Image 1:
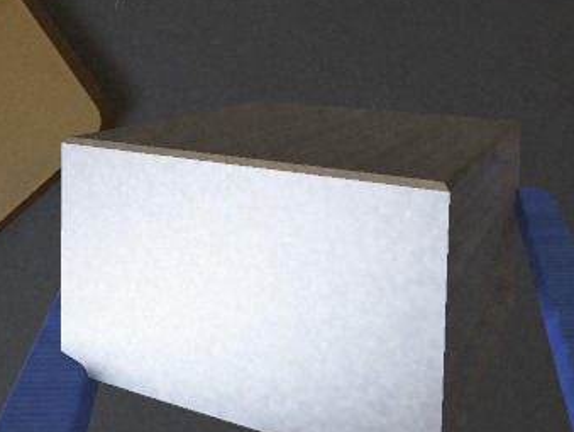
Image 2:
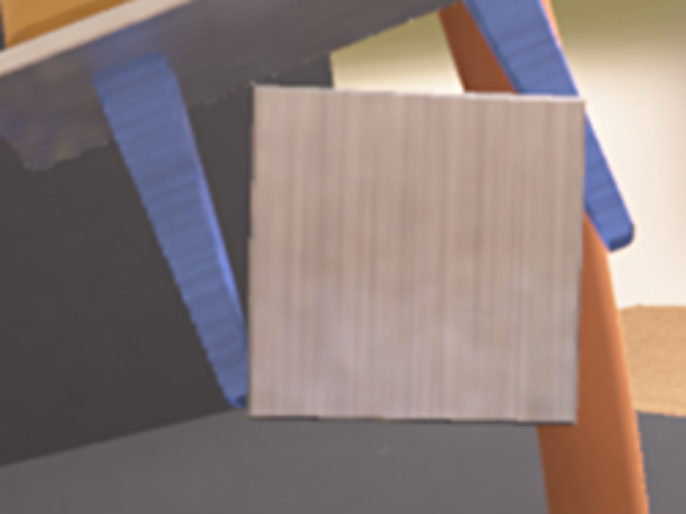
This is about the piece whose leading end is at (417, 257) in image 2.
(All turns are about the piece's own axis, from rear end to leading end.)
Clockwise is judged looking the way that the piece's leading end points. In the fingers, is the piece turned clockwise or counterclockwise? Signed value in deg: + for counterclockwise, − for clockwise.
24
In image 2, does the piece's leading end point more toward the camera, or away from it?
toward
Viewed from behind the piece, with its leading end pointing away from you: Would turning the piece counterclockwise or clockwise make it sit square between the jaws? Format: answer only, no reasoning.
clockwise
